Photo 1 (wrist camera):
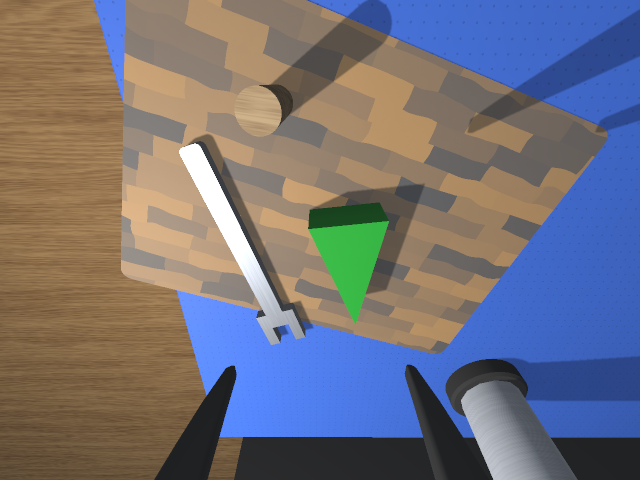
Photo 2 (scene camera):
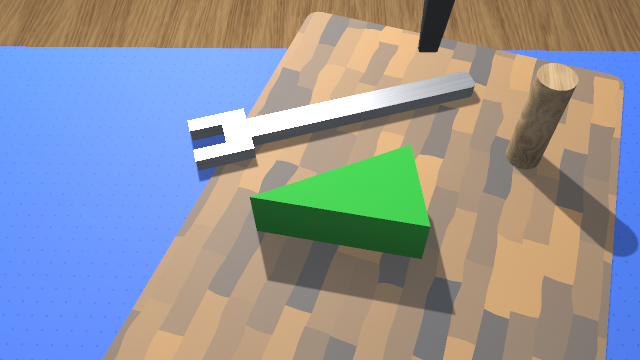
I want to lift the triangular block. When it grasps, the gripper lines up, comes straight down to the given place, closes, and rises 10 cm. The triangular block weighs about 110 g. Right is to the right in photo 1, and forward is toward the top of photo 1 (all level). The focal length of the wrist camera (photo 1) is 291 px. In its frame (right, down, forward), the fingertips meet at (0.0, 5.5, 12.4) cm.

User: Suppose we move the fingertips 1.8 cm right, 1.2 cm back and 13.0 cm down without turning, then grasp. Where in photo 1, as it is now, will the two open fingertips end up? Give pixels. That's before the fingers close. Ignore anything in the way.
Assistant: (298, 244) and (384, 244)

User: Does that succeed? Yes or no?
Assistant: Yes

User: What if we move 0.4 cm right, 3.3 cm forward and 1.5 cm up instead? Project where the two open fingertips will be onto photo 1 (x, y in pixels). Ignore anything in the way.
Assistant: (223, 343) and (443, 341)

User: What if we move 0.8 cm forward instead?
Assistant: (233, 357) and (408, 356)

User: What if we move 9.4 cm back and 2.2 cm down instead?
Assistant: (264, 437) and (376, 436)

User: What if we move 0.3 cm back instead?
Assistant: (236, 375) and (404, 374)

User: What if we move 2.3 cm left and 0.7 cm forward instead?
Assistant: (176, 358) and (351, 357)

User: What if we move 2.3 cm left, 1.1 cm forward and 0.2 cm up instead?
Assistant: (172, 355) and (352, 354)

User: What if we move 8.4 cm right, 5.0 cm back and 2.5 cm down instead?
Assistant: (402, 390) and (526, 389)

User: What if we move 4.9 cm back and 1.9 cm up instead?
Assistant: (240, 479) and (401, 478)
